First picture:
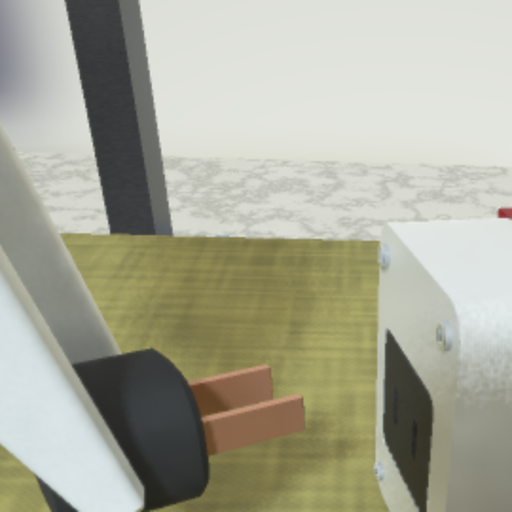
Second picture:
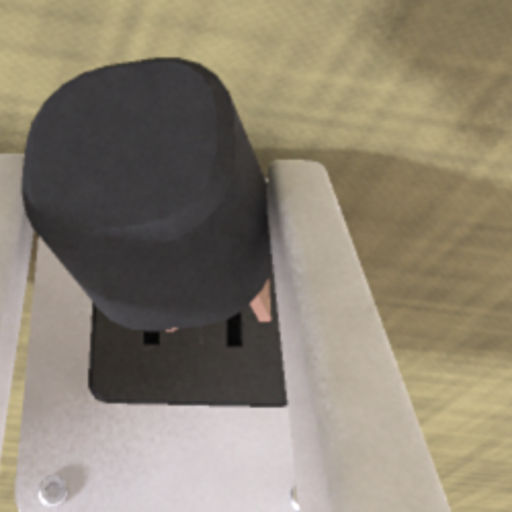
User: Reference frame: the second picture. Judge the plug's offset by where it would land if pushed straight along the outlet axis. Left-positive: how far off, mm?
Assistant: -3.3 mm

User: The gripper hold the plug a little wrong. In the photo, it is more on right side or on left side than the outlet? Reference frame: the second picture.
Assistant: Right side

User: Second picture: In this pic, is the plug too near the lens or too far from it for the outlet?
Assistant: Too near

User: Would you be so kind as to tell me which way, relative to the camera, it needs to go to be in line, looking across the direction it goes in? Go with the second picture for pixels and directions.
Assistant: Away from the camera

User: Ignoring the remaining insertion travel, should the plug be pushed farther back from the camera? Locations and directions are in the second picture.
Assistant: Yes.

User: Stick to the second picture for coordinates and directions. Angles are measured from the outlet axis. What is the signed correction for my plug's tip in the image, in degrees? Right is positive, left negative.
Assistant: -17°
